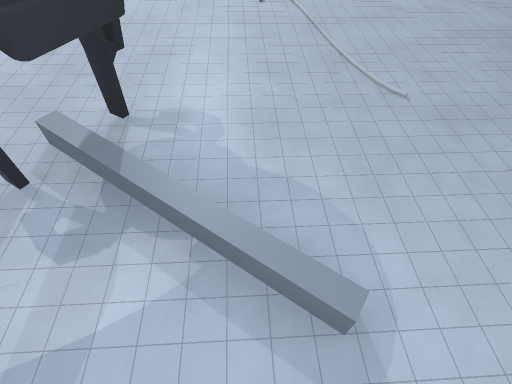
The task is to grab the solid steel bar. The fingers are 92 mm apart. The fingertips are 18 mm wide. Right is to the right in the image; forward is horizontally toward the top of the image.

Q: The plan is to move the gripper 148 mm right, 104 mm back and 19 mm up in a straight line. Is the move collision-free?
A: Yes.
